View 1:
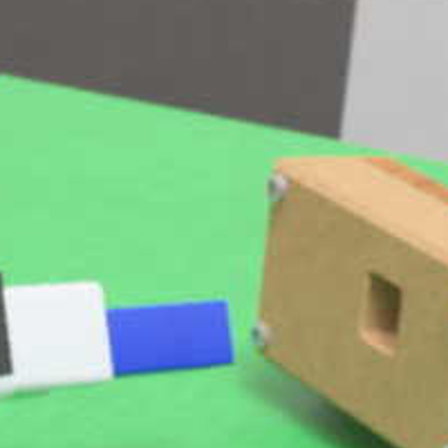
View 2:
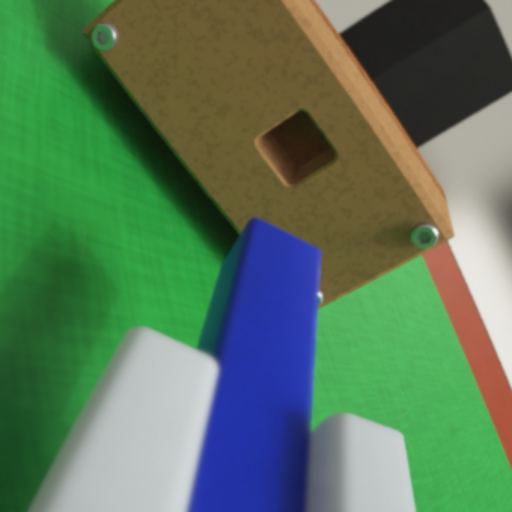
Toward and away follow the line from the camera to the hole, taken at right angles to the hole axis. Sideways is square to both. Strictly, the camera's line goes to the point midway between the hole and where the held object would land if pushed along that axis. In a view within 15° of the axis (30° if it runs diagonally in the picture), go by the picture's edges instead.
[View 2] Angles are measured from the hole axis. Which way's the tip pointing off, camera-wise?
Toward the camera.

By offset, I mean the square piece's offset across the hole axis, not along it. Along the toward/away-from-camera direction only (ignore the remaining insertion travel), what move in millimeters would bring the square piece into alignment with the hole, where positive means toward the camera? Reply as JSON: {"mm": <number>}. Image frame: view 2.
{"mm": 3.8}

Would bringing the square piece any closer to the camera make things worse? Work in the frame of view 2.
No

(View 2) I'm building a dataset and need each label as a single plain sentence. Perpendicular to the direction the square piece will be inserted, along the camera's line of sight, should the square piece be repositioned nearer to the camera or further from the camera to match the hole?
It should be repositioned nearer to the camera.

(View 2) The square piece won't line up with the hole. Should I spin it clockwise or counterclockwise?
Spin it 24° clockwise.

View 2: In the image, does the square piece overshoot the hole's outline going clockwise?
No.

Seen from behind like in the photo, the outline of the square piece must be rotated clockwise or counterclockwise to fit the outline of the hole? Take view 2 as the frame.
clockwise

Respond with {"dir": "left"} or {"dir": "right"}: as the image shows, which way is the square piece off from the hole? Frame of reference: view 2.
{"dir": "right"}

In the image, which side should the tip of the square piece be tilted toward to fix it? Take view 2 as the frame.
Right

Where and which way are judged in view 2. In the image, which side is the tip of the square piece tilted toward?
Left

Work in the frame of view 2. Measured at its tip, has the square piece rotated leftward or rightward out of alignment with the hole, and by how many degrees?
Leftward, 5°
